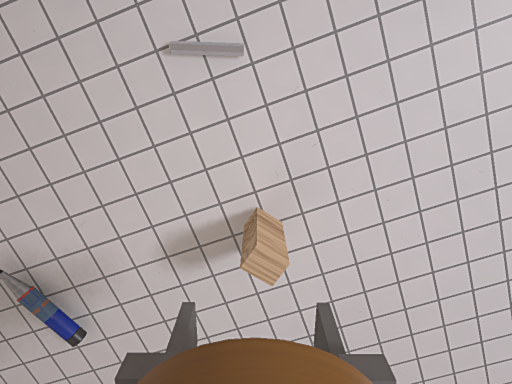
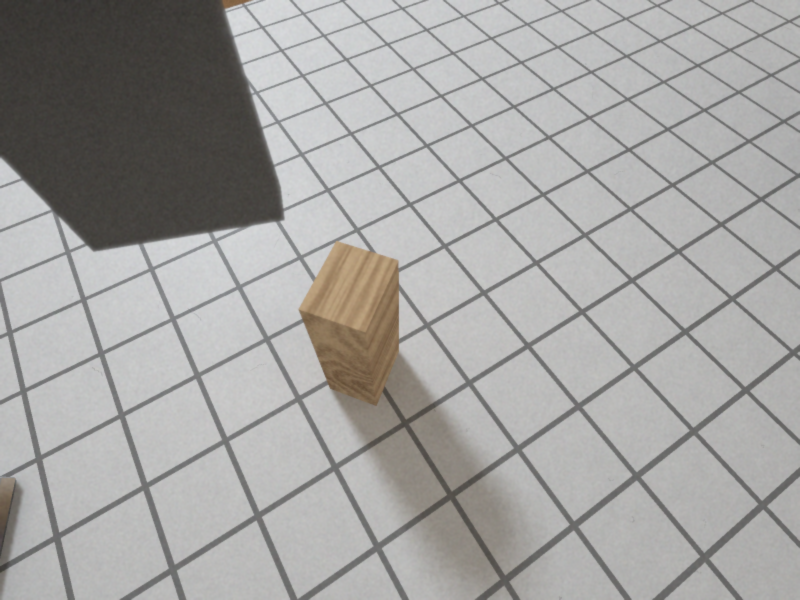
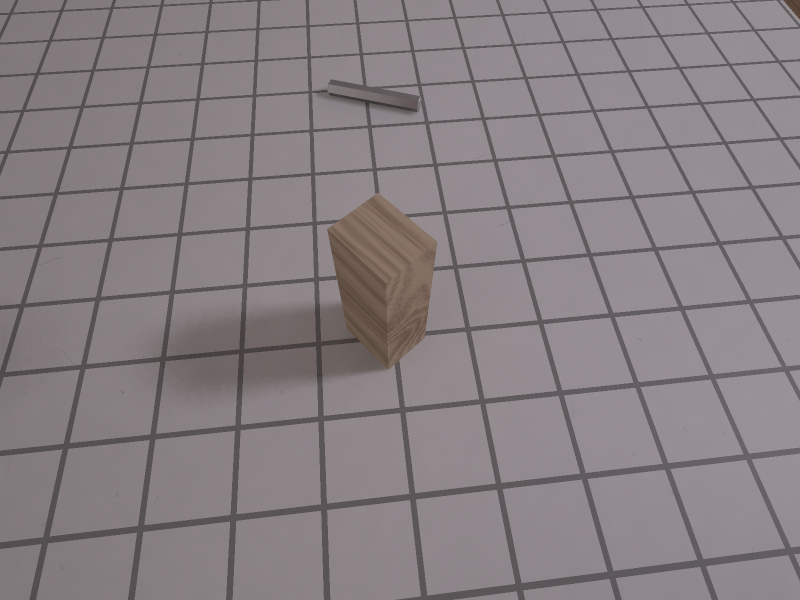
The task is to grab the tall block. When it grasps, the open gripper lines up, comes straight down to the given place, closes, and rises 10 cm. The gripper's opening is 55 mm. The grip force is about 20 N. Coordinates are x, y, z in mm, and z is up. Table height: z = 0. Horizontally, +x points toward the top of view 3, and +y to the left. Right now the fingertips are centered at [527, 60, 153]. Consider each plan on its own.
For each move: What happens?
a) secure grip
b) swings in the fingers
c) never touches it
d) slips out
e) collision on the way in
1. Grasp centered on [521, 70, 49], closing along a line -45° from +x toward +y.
a
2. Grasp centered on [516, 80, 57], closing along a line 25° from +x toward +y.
e
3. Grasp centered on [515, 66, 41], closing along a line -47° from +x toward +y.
a
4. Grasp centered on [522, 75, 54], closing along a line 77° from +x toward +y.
e
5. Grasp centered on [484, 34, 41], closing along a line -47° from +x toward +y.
c
